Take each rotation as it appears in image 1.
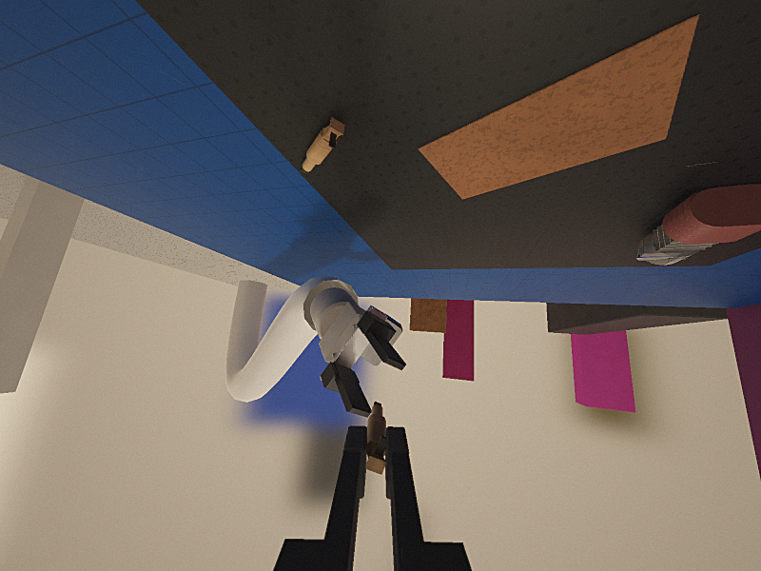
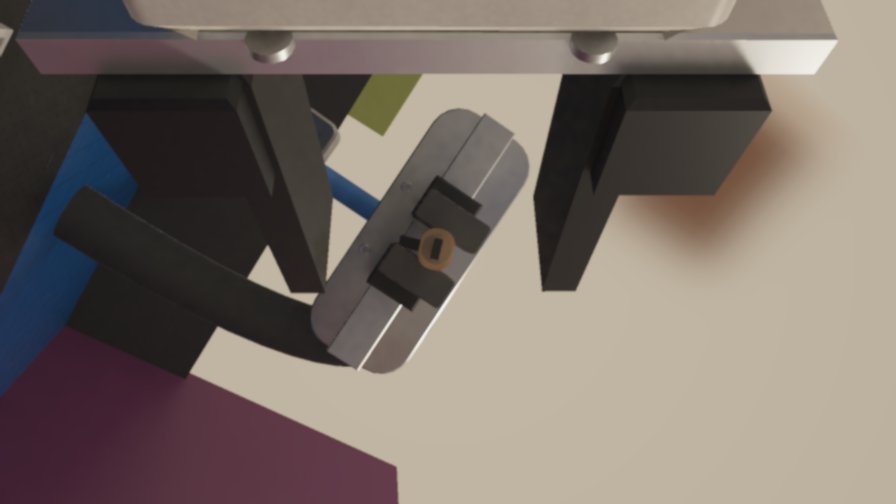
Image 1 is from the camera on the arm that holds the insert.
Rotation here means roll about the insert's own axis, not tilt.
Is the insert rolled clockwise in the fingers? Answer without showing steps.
Yes
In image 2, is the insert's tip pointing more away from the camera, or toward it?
Toward
